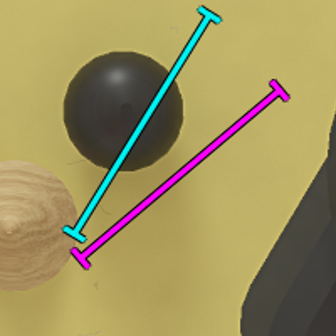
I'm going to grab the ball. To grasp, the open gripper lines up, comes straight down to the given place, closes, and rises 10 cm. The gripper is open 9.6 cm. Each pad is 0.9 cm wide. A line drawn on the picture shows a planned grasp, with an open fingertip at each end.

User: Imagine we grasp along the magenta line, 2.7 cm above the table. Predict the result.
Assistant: The fingers miss it, and close on air.
